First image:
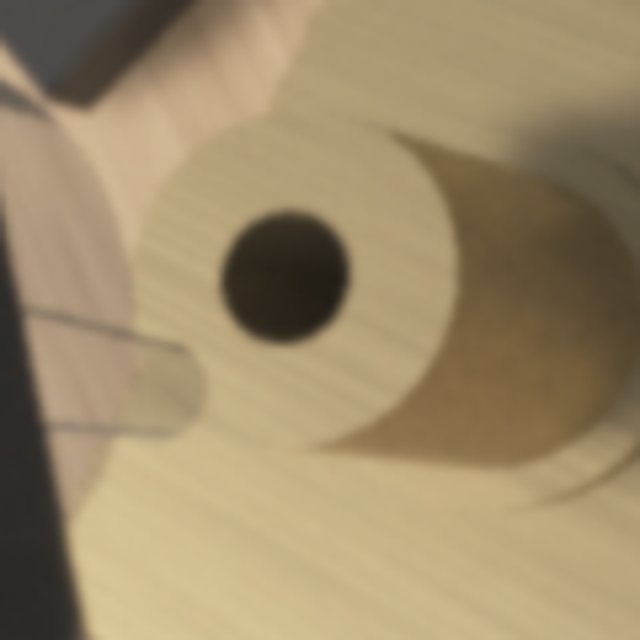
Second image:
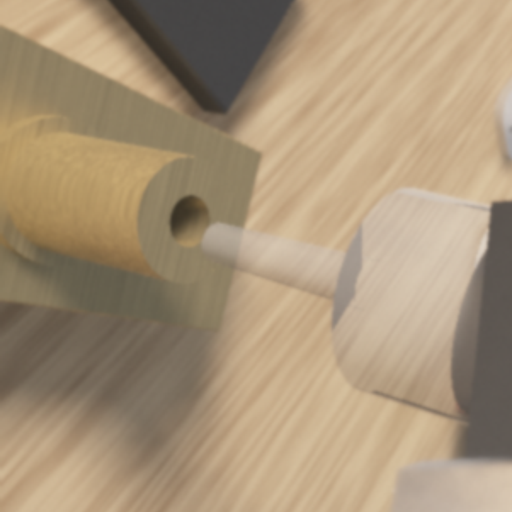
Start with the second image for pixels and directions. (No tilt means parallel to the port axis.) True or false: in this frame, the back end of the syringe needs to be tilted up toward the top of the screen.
True
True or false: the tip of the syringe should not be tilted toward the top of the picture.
True
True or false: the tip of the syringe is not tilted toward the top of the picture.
False
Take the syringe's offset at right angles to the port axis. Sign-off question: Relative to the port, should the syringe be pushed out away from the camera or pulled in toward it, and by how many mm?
Out away from the camera, 6 mm
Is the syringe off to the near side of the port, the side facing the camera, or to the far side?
near
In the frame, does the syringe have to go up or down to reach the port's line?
It has to go up in the frame.
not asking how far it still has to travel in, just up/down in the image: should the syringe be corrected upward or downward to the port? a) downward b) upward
b
